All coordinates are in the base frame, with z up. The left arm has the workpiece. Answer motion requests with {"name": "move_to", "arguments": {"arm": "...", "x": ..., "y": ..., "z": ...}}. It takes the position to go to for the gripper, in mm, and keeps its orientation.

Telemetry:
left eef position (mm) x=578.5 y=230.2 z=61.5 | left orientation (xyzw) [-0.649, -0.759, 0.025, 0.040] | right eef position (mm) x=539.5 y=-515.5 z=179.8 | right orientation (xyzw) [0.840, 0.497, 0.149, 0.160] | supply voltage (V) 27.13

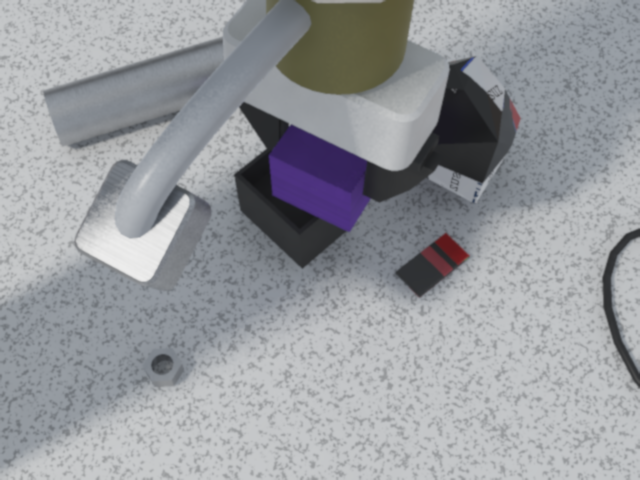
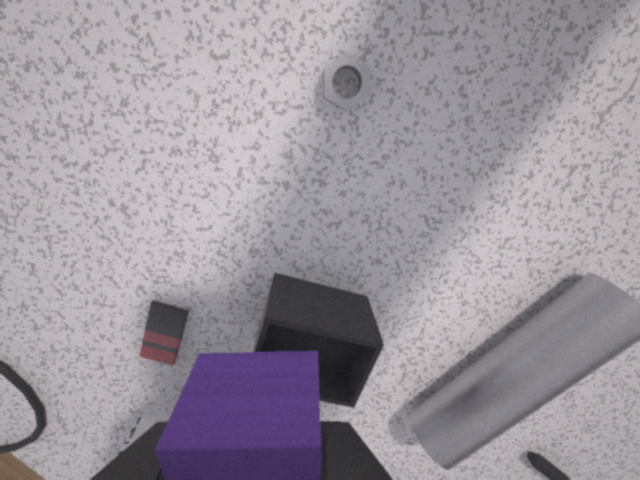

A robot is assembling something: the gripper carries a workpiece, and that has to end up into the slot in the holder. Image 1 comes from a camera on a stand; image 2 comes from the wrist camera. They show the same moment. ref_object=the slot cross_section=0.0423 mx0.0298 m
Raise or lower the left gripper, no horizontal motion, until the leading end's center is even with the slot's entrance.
{"name": "move_to", "arguments": {"arm": "left", "x": 578.5, "y": 230.2, "z": 53.4}}
